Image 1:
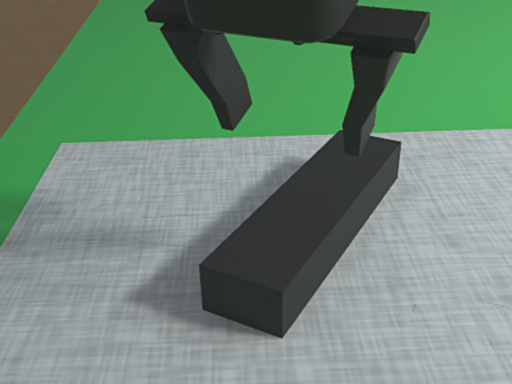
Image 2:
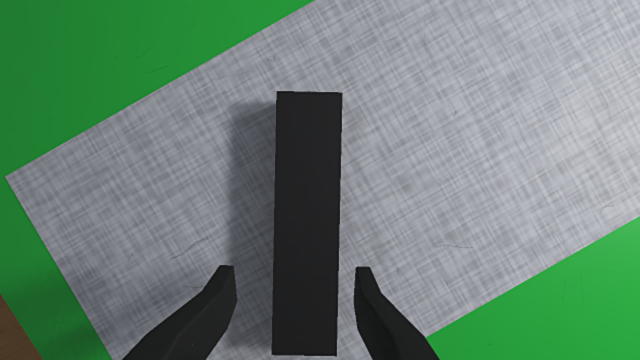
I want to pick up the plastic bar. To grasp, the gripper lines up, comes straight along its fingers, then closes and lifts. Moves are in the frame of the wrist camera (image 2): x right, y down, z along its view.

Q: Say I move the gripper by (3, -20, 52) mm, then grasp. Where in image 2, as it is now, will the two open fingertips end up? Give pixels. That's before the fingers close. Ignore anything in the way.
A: (263, 224) and (349, 225)

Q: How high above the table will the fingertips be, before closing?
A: 17 mm

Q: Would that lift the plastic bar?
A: Yes.

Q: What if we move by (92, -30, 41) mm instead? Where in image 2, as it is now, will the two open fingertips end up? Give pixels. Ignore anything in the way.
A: (408, 210) and (499, 211)

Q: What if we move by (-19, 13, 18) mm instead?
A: (209, 297) and (314, 298)
